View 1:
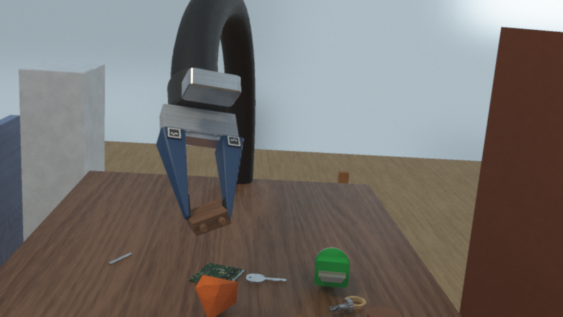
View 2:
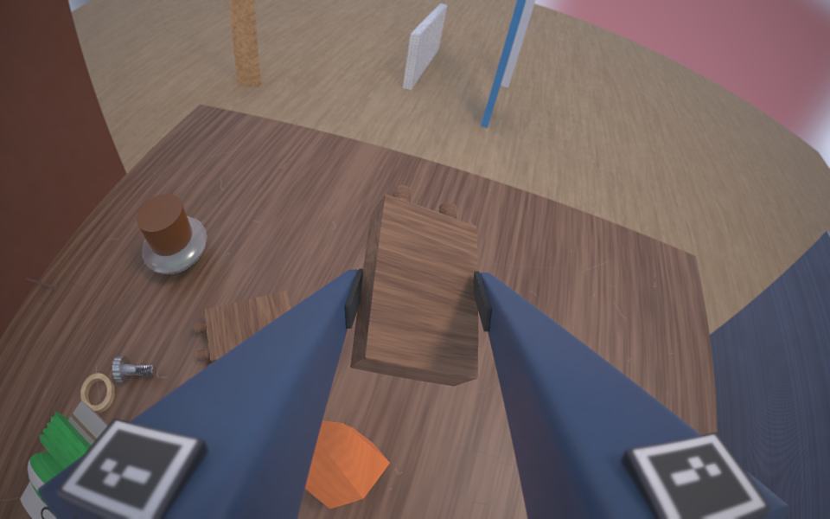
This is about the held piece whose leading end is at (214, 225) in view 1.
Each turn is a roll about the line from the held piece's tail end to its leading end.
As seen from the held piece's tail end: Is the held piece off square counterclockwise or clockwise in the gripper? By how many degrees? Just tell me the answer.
26° clockwise
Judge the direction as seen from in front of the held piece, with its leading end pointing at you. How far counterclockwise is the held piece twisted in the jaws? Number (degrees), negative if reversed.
26
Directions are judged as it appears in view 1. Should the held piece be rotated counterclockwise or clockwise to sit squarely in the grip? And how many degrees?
26° clockwise
